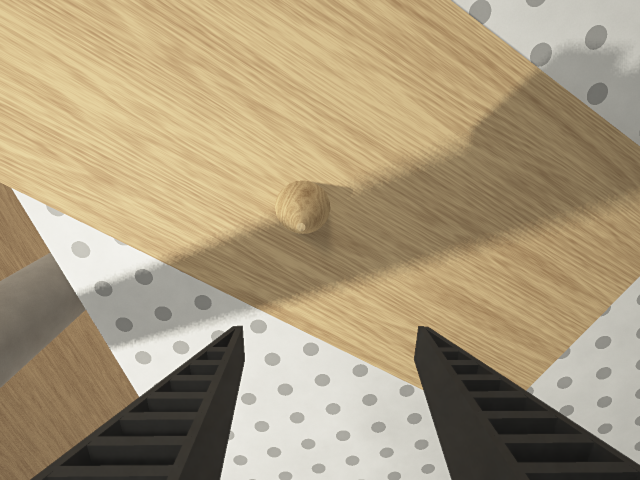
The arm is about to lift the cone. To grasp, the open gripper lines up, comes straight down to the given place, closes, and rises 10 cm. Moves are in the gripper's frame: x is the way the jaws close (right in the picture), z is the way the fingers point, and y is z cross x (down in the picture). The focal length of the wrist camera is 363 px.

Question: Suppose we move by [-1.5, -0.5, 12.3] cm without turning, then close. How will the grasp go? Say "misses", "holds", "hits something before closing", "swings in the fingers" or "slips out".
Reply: misses
